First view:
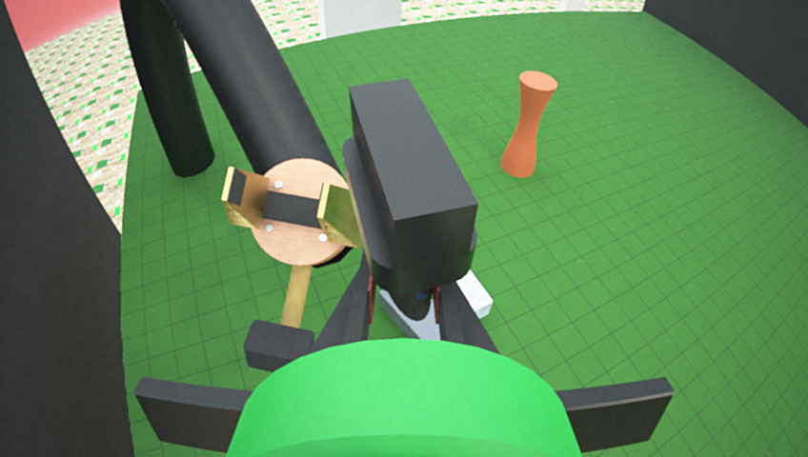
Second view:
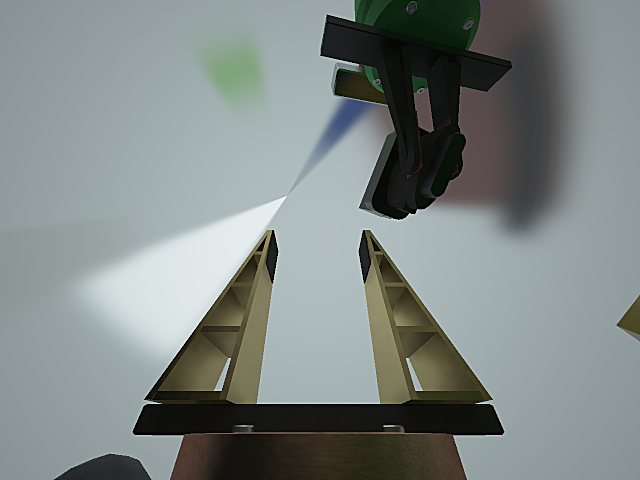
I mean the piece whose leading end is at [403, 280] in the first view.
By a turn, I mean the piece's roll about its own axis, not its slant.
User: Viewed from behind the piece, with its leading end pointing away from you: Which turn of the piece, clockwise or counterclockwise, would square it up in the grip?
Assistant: Clockwise
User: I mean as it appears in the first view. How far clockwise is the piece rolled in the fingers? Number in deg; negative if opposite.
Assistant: -15
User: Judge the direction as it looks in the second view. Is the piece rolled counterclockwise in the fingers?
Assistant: No
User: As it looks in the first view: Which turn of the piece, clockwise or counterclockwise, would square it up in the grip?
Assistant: Clockwise
